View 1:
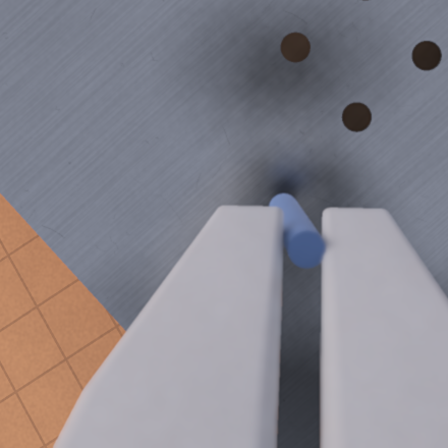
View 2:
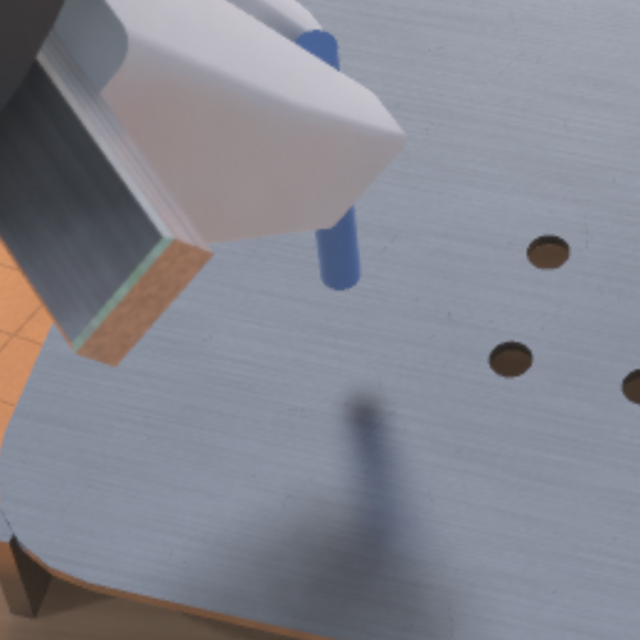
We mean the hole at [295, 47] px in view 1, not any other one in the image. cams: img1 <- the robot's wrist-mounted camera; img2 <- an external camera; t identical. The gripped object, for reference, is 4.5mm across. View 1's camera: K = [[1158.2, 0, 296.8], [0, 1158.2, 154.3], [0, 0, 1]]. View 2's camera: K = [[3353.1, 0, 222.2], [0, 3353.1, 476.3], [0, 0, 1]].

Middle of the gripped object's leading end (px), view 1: (283, 208)
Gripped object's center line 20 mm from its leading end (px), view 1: (293, 226)
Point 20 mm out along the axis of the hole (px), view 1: (296, 45)
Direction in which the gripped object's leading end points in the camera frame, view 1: [-0.08, -0.08, 0.99]
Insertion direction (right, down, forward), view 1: [-0.01, -0.08, 1.00]
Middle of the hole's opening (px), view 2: (548, 252)
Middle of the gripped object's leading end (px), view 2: (340, 273)
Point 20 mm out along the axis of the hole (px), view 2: (539, 141)
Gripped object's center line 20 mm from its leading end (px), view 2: (328, 167)
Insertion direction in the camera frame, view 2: [0.13, 0.54, 0.83]
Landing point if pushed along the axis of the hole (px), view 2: (352, 343)
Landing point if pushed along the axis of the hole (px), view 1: (283, 198)
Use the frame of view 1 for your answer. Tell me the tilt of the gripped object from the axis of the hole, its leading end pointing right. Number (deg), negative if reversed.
-4
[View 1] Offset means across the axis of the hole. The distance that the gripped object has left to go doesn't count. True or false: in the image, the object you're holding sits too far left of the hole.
True
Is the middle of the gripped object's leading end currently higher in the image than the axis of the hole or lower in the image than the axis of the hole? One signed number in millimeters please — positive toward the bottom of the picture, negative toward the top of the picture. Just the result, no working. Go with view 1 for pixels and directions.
25
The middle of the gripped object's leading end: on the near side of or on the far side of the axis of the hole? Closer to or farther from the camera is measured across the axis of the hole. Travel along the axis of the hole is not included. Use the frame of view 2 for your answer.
Near side
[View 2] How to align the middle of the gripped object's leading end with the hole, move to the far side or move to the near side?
Far side
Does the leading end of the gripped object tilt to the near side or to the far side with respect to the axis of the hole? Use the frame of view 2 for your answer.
Far side
